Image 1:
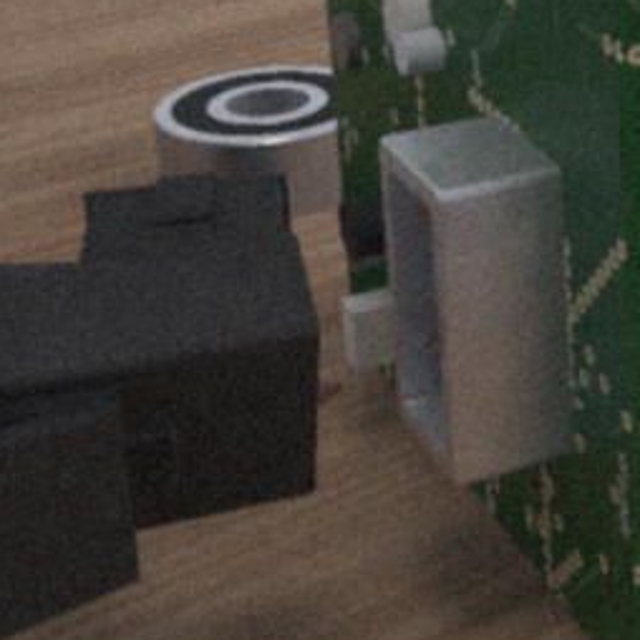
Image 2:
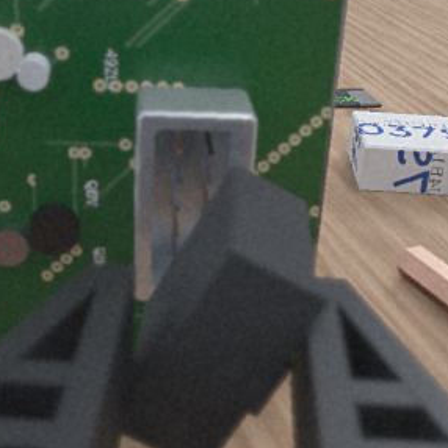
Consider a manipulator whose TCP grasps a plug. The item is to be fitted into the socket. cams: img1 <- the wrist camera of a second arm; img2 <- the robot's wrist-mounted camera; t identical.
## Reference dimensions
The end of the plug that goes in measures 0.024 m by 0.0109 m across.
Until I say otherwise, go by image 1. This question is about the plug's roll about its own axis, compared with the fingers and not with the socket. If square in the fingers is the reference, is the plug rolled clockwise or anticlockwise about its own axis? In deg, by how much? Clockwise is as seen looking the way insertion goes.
26° clockwise

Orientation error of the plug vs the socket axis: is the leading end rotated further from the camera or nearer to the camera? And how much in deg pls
6° nearer

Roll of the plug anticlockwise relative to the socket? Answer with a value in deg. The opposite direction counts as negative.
-26

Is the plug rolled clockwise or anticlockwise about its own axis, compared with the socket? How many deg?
26° clockwise

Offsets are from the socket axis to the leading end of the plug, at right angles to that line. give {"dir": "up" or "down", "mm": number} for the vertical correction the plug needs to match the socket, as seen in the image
{"dir": "up", "mm": 2.3}

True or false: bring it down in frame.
False

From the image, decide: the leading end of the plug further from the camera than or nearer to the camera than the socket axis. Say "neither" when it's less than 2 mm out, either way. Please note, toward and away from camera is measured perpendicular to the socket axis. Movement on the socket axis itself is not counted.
Nearer

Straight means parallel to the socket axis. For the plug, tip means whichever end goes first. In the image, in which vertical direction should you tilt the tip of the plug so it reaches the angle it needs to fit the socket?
Up

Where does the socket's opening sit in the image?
[416, 311]

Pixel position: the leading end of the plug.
[306, 366]

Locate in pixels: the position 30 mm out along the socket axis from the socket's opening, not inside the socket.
[61, 399]

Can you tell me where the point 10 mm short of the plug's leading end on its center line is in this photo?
[182, 389]

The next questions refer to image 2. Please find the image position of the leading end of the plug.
[224, 256]

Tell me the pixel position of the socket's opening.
[193, 213]

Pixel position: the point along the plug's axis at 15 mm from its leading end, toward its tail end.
[220, 317]

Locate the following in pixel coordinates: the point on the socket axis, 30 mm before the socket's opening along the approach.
[211, 331]

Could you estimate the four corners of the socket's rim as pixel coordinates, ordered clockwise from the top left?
[154, 128], [240, 131], [228, 289], [150, 289]

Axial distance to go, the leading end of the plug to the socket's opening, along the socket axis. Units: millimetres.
11.0 mm

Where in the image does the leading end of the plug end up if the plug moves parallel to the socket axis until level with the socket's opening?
[216, 219]

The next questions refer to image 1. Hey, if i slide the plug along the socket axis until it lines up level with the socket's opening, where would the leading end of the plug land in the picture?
[430, 334]
